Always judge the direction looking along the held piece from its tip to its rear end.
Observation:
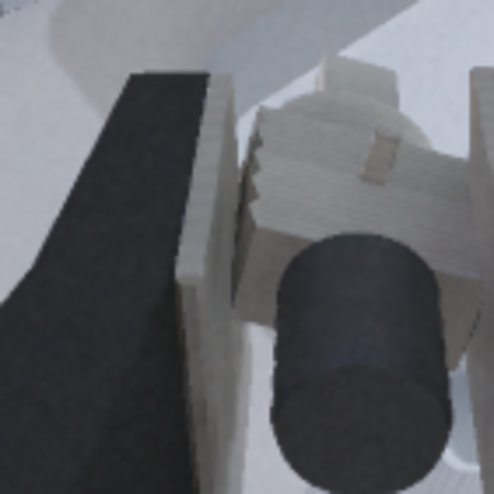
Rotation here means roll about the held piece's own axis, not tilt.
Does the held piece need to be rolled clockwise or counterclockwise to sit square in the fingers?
Clockwise
